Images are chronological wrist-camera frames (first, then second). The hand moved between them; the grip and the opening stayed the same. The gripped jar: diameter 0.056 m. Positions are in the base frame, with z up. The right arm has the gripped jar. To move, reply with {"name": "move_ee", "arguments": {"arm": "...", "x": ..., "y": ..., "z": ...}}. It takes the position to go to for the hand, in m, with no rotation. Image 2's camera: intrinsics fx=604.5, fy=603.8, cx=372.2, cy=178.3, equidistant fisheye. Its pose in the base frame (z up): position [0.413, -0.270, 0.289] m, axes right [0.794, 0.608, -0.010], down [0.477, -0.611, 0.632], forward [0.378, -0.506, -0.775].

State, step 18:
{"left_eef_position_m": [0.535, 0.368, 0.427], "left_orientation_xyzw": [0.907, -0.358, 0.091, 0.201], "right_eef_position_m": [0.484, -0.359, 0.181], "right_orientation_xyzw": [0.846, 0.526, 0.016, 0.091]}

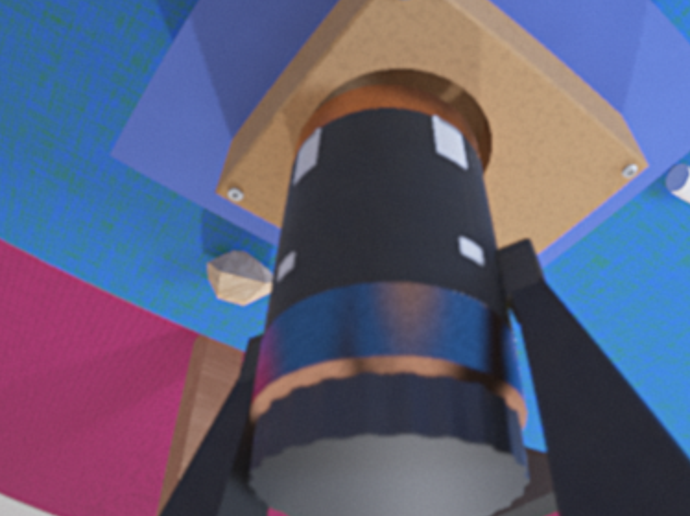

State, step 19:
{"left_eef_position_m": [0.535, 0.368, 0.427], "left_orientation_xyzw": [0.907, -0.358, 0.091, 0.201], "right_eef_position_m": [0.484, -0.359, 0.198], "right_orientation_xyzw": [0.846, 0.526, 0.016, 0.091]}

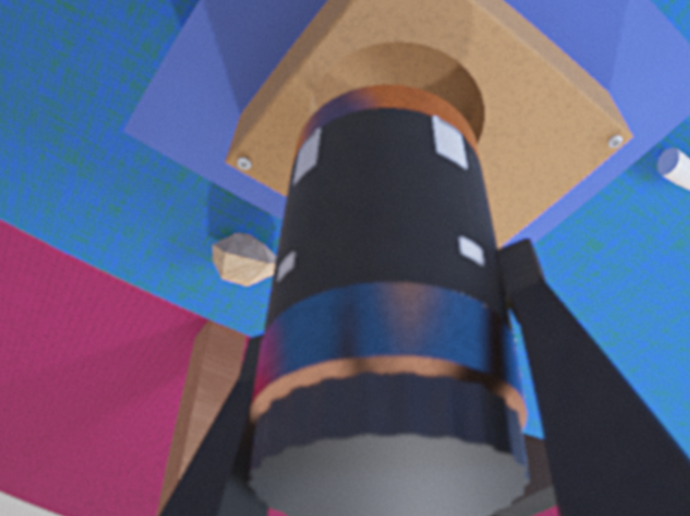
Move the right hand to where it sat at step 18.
{"name": "move_ee", "arguments": {"arm": "right", "x": 0.484, "y": -0.359, "z": 0.181}}
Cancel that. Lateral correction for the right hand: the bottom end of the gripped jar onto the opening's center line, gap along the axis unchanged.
{"name": "move_ee", "arguments": {"arm": "right", "x": 0.485, "y": -0.354, "z": 0.198}}
